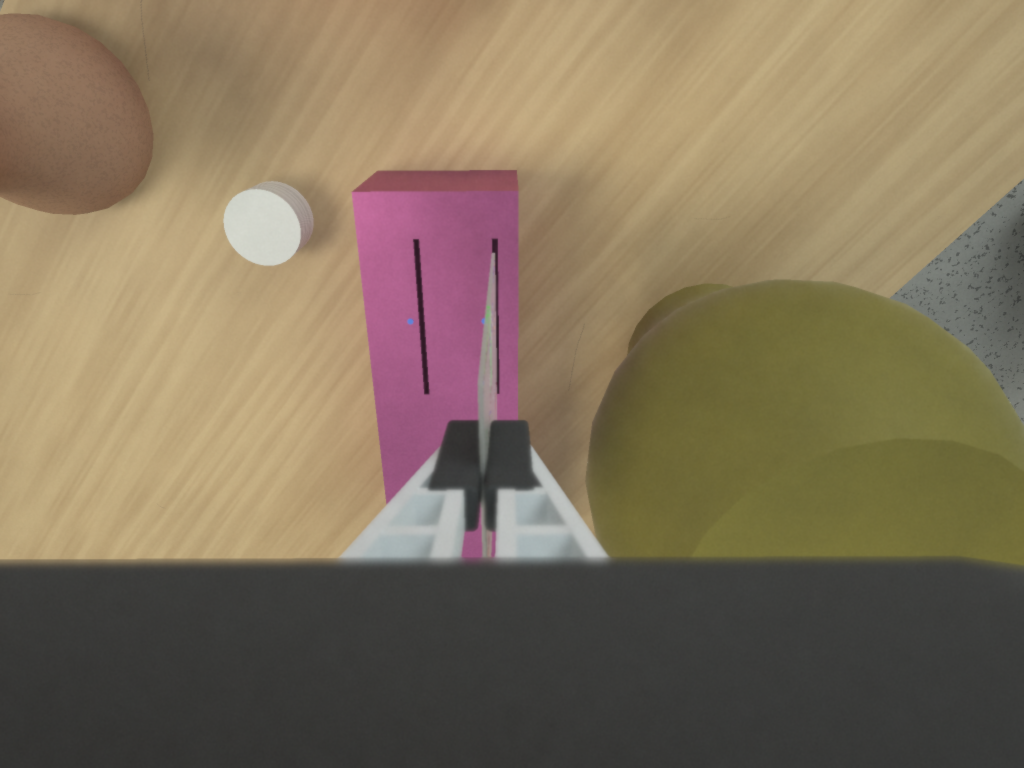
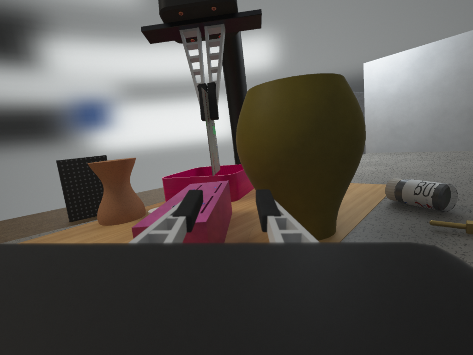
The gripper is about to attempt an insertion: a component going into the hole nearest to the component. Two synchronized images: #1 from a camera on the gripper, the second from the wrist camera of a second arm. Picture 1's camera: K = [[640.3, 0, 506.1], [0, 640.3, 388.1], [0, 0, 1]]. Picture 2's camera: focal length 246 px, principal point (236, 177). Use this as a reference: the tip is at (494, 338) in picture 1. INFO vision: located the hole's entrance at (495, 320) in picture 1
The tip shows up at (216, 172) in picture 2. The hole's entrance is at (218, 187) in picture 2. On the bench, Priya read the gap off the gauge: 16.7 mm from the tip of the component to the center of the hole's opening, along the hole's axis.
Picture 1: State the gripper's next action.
It's lined up and straight, so push it straight in.
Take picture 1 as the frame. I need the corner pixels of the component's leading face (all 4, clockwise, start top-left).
(491, 257), (495, 257), (497, 410), (494, 410)
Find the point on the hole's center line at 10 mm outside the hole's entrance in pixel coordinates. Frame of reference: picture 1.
(495, 332)
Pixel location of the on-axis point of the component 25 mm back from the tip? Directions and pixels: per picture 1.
(492, 373)
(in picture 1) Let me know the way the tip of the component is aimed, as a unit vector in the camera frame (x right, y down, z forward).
[0.01, -0.45, 0.89]
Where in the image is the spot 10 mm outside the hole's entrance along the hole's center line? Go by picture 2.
(217, 178)
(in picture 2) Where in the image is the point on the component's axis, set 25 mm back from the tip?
(214, 150)
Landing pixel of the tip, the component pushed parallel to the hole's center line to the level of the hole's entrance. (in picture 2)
(218, 187)
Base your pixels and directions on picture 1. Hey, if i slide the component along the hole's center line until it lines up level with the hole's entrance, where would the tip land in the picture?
(495, 319)
